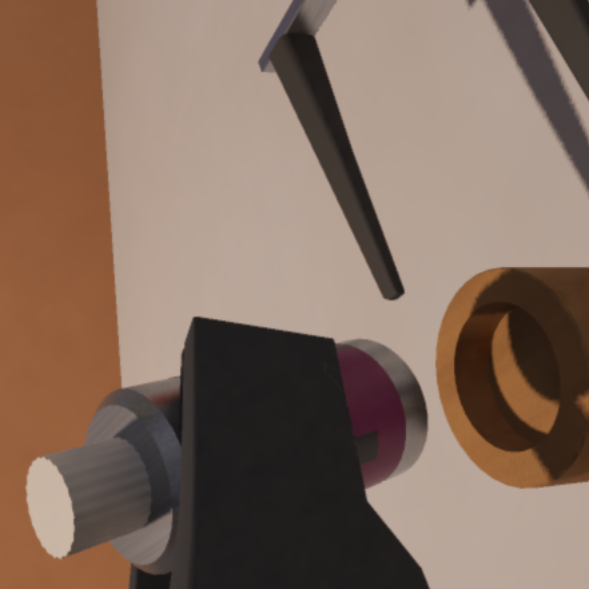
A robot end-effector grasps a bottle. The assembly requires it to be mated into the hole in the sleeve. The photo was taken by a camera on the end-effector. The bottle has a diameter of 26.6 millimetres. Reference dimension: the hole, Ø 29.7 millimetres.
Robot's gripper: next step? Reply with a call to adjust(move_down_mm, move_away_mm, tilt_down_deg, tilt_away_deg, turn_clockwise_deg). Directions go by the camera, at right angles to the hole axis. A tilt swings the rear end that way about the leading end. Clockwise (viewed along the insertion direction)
adjust(-4.2, -4.2, -8, 20, 0)
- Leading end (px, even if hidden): [373, 405]
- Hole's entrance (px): [502, 375]
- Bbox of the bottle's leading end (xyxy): [328, 348, 424, 464]
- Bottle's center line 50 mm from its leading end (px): [166, 470]
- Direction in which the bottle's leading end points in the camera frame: [0.77, -0.07, 0.63]
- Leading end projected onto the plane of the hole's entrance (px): [490, 397]
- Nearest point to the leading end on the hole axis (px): [383, 382]
